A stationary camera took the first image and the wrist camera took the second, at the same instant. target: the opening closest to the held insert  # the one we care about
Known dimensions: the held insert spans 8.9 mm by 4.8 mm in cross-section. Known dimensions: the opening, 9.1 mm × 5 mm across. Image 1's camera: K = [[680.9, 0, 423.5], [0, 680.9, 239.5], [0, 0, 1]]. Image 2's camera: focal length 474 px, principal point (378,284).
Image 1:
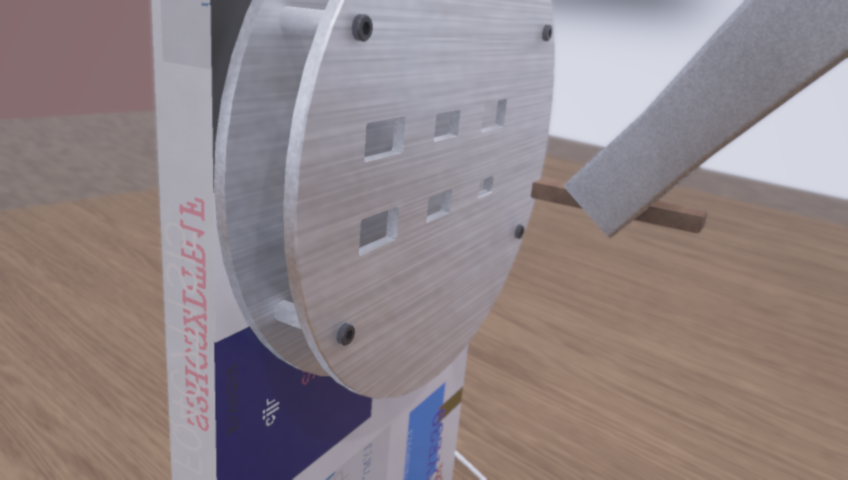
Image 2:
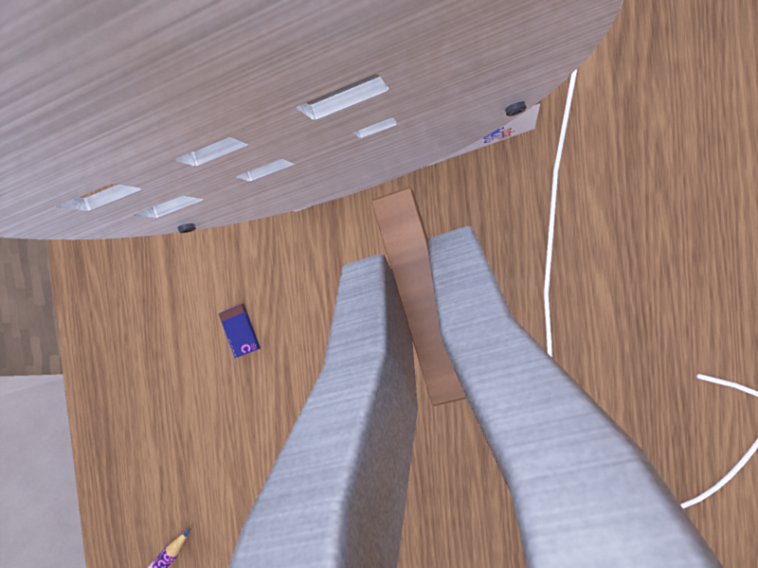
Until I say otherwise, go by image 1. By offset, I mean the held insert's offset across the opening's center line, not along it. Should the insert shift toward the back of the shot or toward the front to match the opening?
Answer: Toward the back
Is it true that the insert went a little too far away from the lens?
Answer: No
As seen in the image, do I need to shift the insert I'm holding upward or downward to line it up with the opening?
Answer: downward
